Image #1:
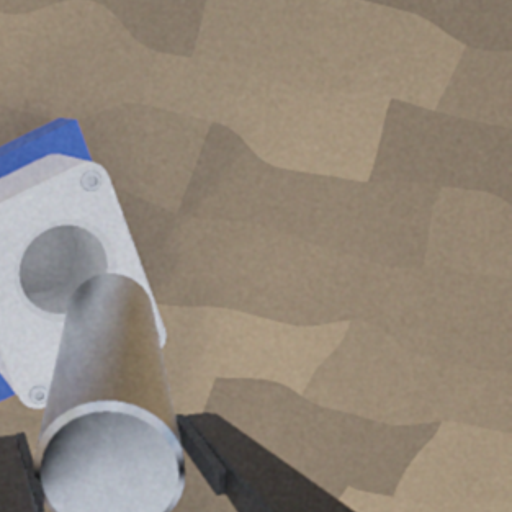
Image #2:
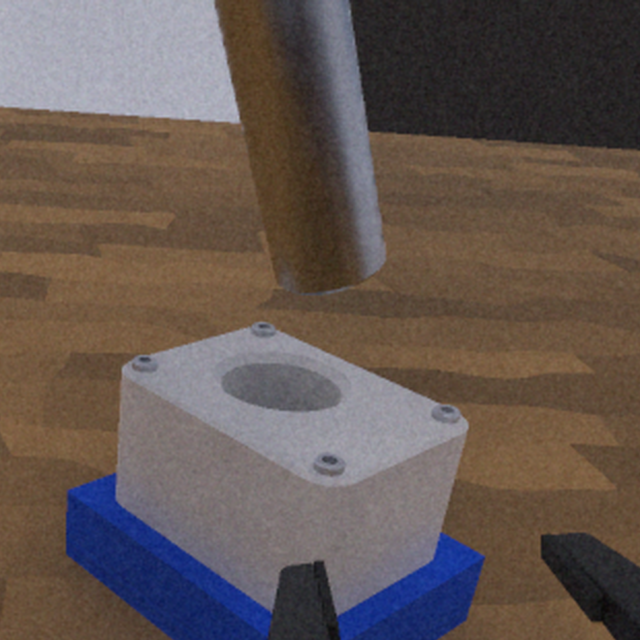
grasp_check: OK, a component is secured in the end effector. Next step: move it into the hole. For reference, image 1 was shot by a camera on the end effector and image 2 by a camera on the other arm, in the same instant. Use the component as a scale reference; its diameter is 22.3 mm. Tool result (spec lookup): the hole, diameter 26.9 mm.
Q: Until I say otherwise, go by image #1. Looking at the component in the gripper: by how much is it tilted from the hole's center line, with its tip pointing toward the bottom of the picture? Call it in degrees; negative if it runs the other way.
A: 1.0

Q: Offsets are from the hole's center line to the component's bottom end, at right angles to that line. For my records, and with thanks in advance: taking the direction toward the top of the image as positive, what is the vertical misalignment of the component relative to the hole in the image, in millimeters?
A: -6 mm

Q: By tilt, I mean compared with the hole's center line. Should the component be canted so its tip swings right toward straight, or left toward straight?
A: Left

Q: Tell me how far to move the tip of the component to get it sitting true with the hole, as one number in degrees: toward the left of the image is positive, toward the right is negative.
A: 20.0°

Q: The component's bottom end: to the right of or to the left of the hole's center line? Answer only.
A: right

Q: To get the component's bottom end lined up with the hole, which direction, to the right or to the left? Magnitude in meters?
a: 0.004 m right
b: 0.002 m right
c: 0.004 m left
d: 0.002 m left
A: c

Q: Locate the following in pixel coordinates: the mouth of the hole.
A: [65, 271]

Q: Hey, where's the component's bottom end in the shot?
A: [109, 313]

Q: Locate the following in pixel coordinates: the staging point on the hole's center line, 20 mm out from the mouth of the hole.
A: [87, 285]

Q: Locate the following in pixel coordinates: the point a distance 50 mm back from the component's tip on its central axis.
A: [108, 364]

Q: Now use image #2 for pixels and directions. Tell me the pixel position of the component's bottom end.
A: [330, 271]

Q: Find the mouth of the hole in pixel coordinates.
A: [282, 379]

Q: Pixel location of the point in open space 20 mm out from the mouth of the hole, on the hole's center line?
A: [295, 292]

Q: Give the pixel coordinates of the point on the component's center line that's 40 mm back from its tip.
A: [292, 65]

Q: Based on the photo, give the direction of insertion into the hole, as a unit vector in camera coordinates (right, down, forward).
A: [-0.07, 0.85, 0.52]

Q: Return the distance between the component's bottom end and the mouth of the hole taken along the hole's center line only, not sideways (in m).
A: 0.027 m

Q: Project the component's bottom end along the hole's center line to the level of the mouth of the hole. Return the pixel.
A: [311, 390]

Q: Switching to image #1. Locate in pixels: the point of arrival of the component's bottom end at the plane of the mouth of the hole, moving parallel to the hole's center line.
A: [78, 291]

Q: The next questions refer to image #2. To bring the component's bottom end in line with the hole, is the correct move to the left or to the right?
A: left

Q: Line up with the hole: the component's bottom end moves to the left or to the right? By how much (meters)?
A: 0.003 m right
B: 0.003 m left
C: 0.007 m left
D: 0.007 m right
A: C
